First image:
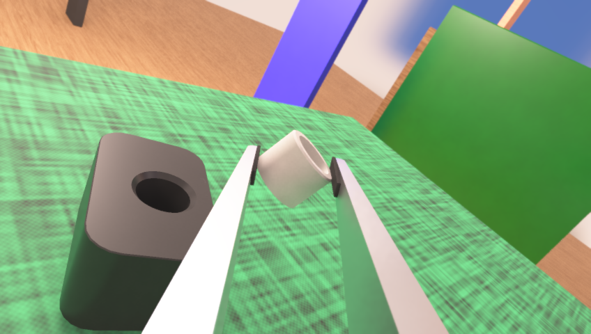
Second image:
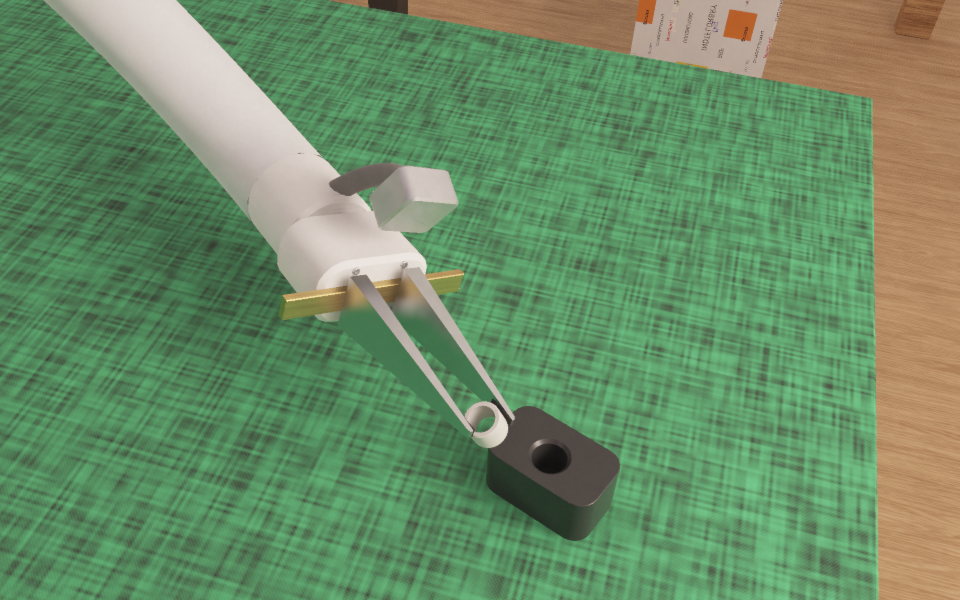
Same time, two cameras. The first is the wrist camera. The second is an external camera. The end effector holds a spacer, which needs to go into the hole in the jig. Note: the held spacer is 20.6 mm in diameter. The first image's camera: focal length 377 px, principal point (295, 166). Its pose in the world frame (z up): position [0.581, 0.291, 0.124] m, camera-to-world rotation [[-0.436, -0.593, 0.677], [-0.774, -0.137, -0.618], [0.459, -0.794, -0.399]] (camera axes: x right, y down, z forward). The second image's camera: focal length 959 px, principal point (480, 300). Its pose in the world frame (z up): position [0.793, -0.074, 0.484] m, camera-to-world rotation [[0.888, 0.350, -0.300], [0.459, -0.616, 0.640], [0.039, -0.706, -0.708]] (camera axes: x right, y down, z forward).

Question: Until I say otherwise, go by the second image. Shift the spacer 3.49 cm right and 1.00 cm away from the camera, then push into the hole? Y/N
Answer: No. Swing the spacer's rear end 17 degrees right and 18 degrees away from the camera, pivoting on its leading end. Then make that move, and guide it straight in.
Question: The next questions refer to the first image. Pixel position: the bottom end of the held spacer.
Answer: (276, 182)
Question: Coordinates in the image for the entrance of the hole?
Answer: (165, 190)
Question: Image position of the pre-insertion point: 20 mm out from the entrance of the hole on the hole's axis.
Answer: (183, 148)
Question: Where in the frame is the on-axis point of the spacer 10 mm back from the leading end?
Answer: (300, 164)
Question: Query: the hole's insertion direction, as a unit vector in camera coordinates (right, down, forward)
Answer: [-0.46, 0.79, 0.40]
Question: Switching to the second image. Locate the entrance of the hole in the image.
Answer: (549, 456)
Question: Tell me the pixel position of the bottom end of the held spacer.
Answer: (489, 429)
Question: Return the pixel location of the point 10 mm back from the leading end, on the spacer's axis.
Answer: (484, 423)
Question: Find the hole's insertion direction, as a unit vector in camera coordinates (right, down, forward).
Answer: [-0.04, 0.71, 0.71]
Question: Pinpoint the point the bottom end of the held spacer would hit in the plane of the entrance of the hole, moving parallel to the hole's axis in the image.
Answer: (487, 463)
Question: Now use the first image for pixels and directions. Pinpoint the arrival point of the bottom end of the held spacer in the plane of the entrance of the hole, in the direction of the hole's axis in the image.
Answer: (239, 247)
